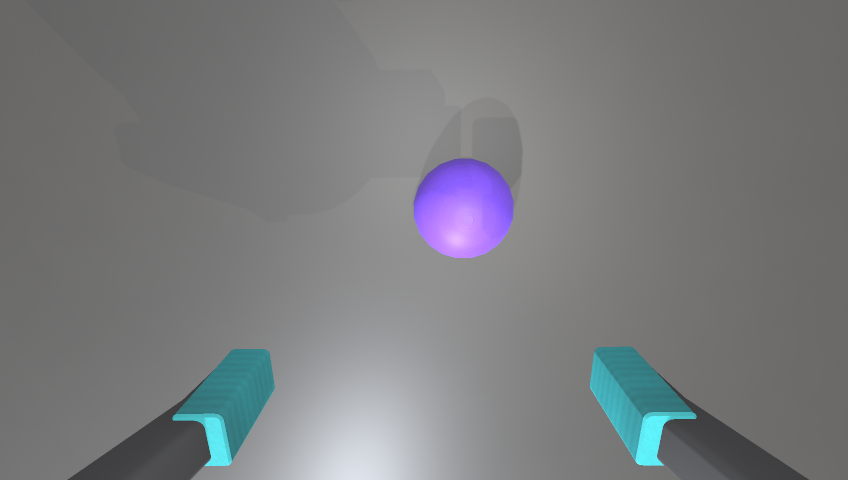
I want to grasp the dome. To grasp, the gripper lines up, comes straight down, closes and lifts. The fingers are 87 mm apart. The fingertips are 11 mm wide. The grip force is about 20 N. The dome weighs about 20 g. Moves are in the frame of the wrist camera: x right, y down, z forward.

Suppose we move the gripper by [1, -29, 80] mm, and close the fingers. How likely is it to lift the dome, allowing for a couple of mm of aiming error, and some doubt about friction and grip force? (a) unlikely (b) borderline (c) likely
a

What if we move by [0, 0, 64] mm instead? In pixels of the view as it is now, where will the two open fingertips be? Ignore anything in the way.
[330, 320] and [527, 319]

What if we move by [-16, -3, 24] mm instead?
[255, 335] and [512, 333]

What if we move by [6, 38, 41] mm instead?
[332, 432] and [559, 432]

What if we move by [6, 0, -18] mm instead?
[266, 397] and [653, 395]
